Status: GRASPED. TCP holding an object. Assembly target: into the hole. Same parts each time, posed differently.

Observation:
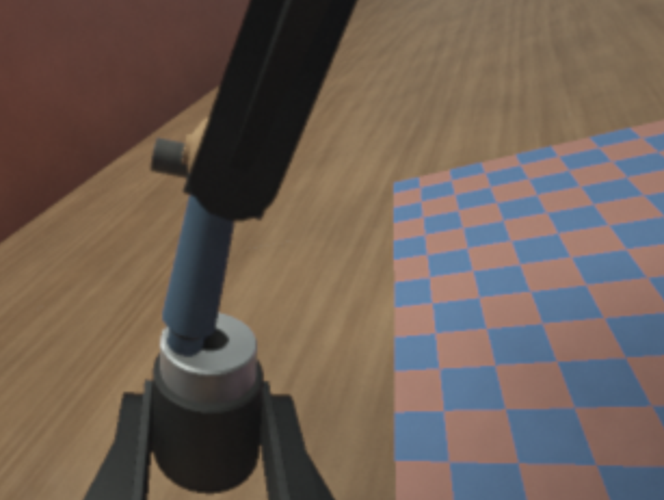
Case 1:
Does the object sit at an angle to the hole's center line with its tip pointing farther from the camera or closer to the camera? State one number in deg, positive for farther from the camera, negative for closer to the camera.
1
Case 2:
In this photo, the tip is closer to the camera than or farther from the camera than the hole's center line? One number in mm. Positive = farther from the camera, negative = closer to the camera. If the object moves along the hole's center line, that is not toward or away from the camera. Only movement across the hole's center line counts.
-4
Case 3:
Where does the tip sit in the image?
(184, 344)
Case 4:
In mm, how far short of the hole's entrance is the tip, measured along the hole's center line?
1 mm

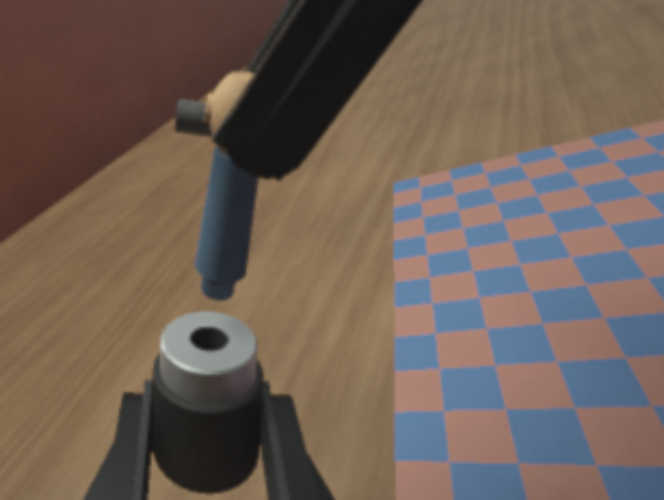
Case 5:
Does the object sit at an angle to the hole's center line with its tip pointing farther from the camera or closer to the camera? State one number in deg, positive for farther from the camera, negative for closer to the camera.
7
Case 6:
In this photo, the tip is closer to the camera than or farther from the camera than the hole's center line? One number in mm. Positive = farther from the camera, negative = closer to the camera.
4
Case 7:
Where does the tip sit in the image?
(217, 290)
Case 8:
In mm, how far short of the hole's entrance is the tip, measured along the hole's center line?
8 mm

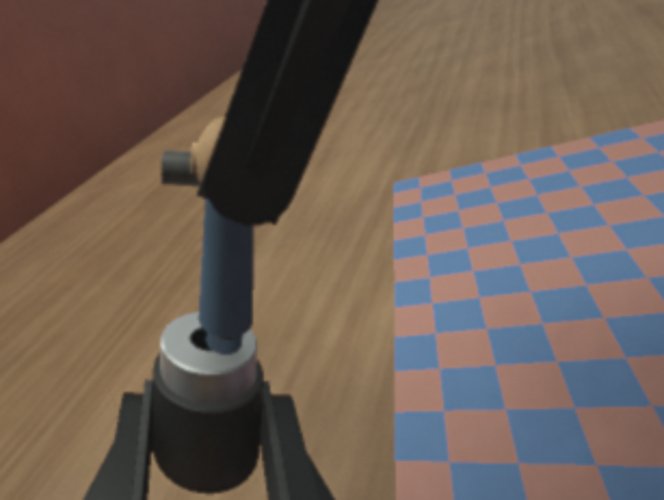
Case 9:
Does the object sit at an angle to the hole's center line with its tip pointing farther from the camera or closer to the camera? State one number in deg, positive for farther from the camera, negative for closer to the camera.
5
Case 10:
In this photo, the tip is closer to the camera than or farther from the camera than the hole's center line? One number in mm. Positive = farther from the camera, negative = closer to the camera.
-2
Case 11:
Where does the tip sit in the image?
(224, 342)
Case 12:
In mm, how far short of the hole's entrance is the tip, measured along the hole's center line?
0 mm

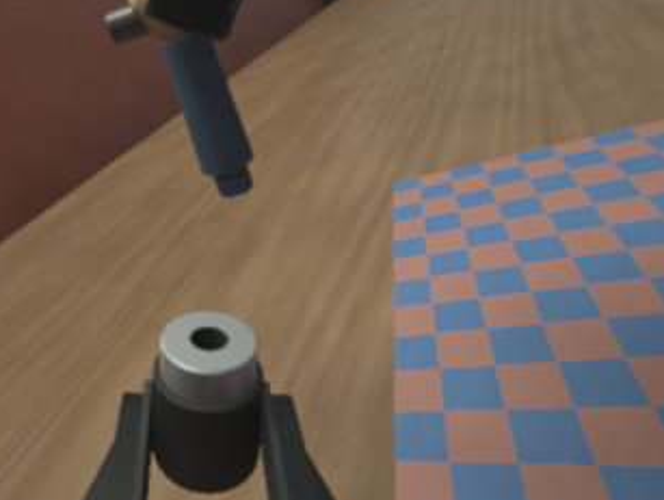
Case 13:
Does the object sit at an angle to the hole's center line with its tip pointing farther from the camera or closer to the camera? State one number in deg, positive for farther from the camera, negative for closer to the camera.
4
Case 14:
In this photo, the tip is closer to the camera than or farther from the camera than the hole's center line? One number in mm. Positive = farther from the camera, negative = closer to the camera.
3
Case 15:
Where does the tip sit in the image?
(236, 189)
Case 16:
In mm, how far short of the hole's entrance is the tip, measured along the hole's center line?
29 mm

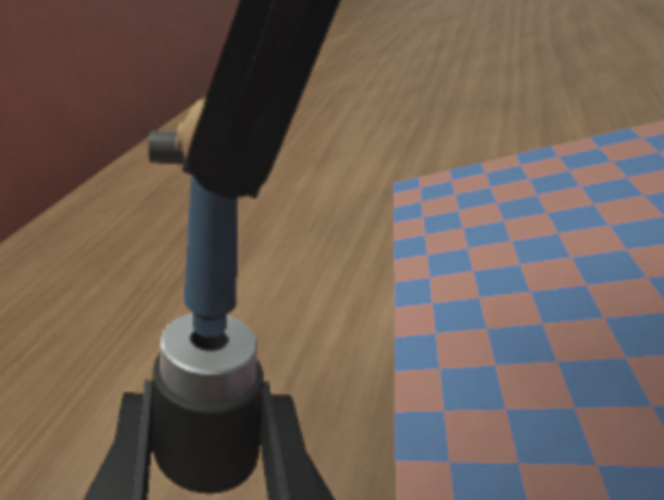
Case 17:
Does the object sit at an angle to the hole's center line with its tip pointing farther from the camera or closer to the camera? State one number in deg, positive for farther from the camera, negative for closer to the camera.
0
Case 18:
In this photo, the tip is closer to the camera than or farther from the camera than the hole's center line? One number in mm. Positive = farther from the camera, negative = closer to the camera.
0
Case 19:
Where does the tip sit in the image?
(209, 326)
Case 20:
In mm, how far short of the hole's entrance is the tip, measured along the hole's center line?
3 mm
